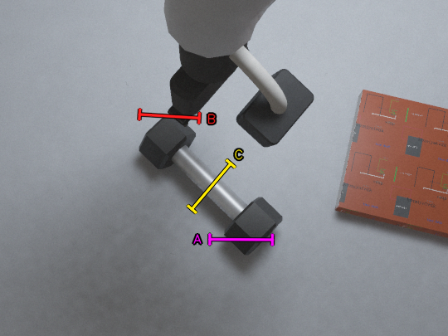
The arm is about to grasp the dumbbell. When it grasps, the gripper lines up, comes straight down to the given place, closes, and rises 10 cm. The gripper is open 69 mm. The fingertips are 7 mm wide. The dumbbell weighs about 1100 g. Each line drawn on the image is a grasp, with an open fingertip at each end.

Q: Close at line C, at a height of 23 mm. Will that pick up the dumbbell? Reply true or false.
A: true
